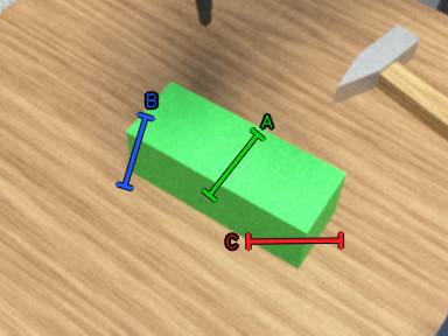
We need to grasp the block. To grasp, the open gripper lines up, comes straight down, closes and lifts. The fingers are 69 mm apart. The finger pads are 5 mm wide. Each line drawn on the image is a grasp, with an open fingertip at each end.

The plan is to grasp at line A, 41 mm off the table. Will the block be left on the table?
No
